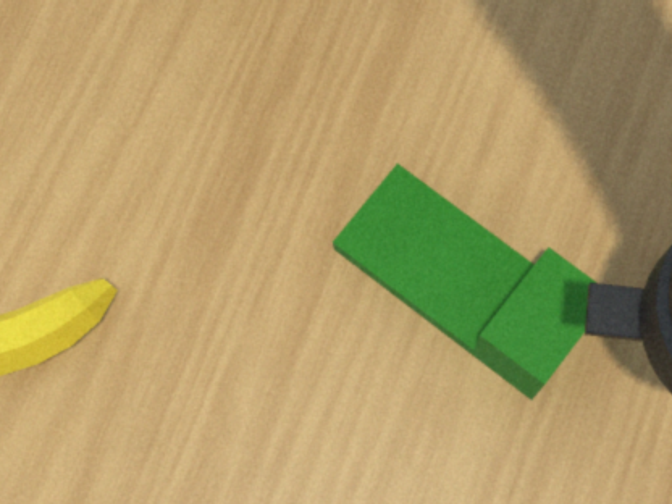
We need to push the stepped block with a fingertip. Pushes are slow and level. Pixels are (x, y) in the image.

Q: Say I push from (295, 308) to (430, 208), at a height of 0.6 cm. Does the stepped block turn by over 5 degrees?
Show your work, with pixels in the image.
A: In the image, it goes mostly right.
The center of mass is at (496, 298). Projected to the push's height, it's at (494, 304).
The push's line passes above the center of mass.
Pushing right, above the center of mass, turns it clockwise.
Answer: Yes.
